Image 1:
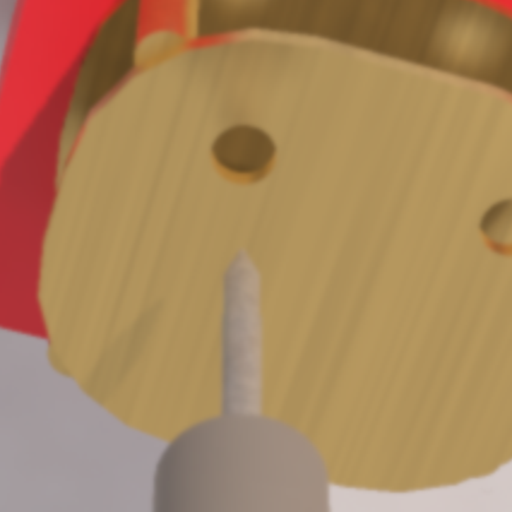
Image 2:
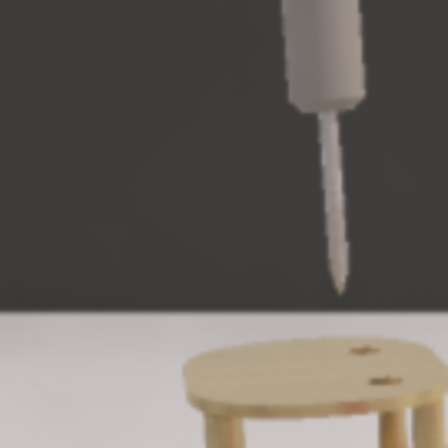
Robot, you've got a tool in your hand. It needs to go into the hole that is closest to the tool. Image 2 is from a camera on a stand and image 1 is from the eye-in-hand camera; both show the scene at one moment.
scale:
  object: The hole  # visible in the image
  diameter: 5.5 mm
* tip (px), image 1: (241,250)
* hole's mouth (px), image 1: (243,155)
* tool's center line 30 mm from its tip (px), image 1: (241,474)
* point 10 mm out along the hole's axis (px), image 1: (243,211)
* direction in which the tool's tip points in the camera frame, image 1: [0.00, -0.55, 0.83]
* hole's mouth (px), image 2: (363,350)
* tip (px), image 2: (340,293)
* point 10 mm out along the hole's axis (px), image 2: (361,290)
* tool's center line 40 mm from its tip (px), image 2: (322,40)
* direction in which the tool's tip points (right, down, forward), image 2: [0.07, 0.96, 0.26]
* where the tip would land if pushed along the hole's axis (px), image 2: (343,353)
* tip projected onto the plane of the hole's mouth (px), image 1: (241,193)

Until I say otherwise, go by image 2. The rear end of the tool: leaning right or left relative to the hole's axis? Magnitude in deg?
left, 1°

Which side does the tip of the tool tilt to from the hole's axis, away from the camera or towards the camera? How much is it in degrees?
away, 1°

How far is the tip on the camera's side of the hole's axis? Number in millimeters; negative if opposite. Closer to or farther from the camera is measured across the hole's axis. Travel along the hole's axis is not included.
1.3

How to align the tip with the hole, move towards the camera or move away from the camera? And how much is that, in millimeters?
away, 1.3 mm

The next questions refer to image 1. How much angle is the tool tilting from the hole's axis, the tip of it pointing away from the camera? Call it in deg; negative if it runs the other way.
-2

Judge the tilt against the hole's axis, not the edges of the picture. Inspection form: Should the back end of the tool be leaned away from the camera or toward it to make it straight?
The back end should be leaned 2° toward the camera.
